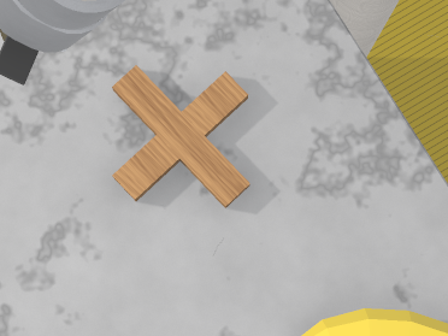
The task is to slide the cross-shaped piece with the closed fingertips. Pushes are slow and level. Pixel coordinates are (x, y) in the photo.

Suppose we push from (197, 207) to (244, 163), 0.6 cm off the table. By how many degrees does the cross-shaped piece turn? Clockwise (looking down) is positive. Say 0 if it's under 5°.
-29
